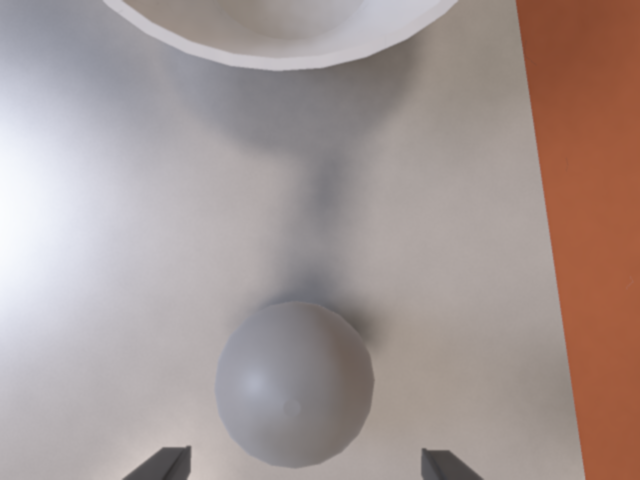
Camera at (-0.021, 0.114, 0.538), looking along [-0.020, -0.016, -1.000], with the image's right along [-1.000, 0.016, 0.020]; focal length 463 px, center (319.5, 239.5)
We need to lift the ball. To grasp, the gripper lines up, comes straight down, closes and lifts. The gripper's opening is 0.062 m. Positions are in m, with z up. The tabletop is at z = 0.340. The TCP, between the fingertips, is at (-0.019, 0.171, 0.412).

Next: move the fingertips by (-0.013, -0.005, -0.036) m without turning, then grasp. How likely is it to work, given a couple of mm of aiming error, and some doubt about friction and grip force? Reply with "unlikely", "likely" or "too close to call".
unlikely

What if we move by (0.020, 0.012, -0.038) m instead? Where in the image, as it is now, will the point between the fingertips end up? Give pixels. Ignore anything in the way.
(251, 446)

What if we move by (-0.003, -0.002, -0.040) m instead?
(315, 402)

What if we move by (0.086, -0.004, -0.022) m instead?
(31, 421)
